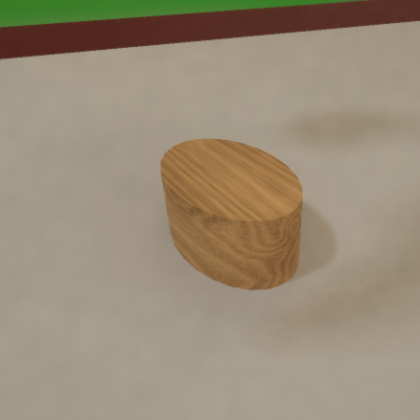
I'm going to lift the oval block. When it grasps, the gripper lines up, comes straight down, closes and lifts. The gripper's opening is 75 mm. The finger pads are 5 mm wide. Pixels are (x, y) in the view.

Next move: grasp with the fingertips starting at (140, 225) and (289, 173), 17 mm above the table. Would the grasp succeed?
Yes
